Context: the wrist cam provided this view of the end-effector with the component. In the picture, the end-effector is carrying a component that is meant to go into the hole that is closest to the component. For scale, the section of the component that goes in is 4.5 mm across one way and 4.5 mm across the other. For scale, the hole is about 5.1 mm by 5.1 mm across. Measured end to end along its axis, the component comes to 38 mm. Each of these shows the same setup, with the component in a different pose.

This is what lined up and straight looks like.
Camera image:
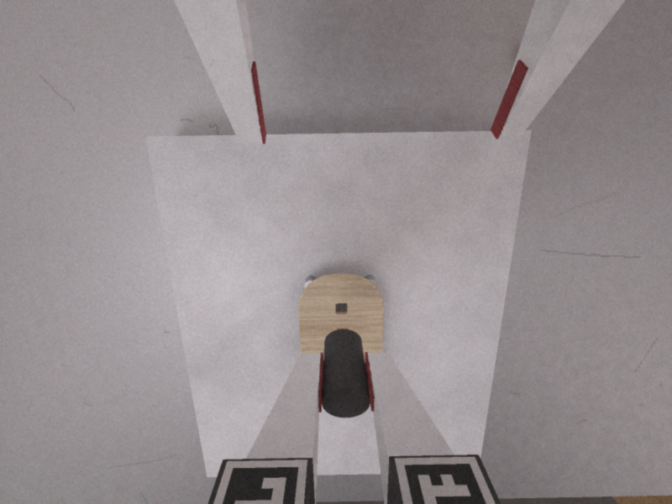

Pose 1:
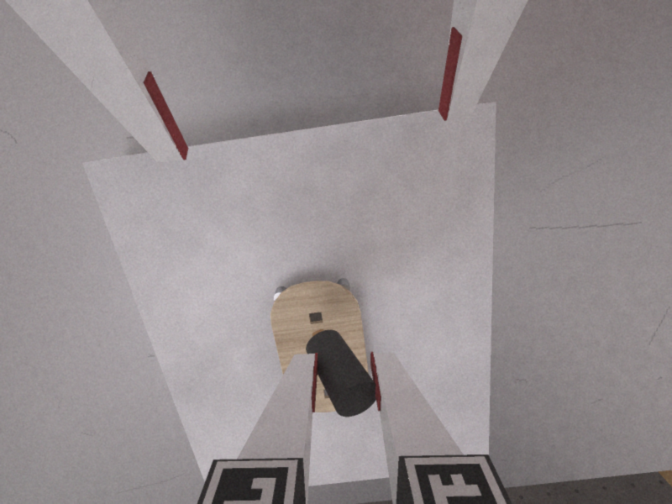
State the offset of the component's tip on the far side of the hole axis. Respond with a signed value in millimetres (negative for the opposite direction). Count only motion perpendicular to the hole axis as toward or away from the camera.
0.6
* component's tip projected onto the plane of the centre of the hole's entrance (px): (318, 319)

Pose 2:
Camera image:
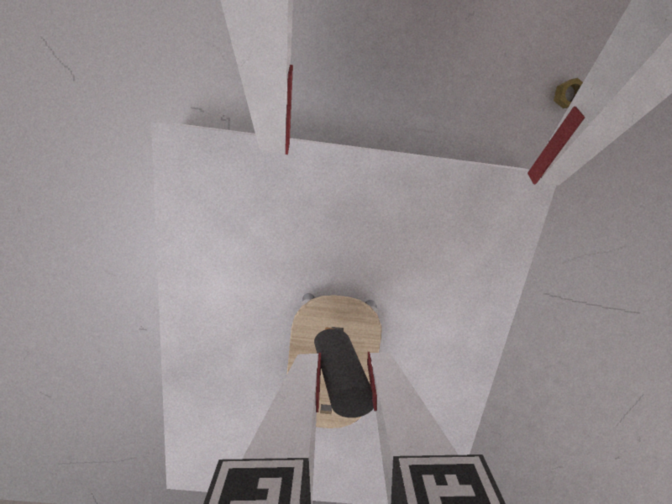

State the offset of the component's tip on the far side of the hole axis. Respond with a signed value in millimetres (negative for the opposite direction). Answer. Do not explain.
-5.3
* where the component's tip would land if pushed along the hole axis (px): (328, 321)

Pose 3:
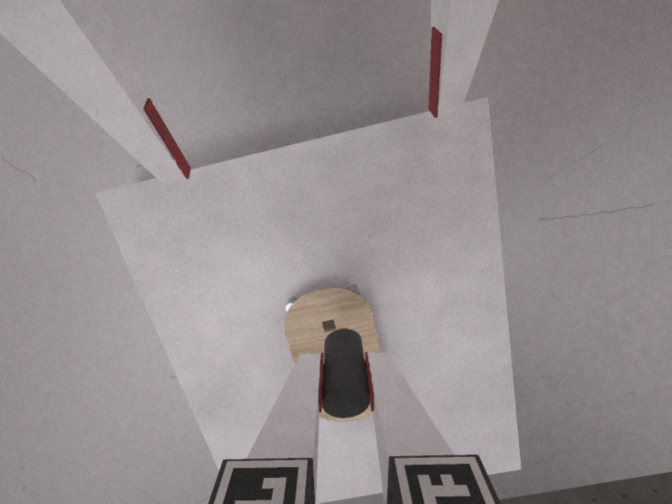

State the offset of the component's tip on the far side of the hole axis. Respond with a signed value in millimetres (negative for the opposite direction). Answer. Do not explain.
-2.6
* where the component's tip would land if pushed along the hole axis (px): (342, 320)

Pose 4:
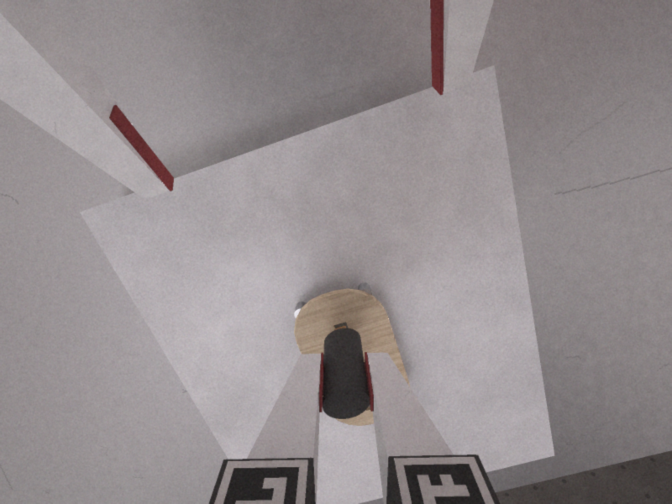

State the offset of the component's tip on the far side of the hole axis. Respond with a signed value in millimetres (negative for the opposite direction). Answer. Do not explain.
-0.1
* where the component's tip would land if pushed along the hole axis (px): (341, 329)

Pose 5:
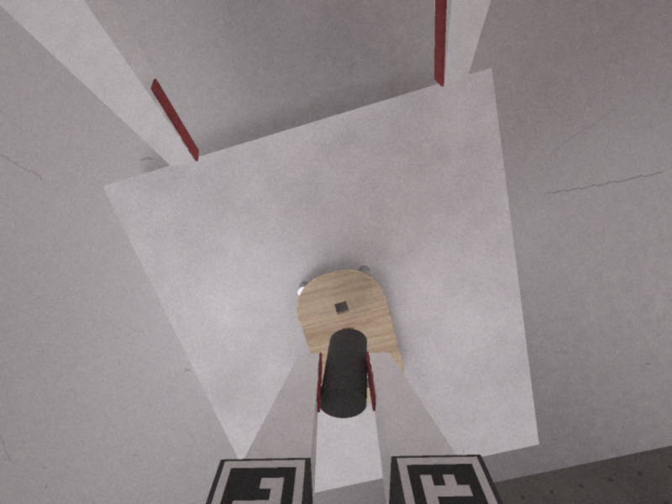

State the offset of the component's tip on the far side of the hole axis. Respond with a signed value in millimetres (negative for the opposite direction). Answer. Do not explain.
3.9
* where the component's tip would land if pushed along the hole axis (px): (348, 316)

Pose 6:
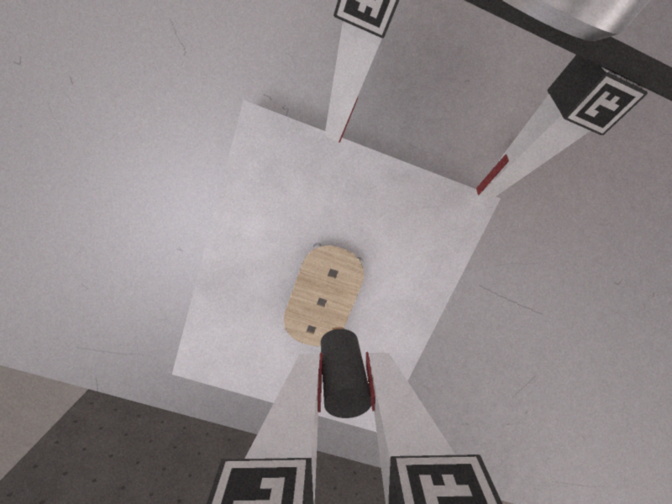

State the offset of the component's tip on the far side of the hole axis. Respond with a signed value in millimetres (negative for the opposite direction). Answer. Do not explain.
-4.6
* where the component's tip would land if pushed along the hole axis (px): (335, 266)
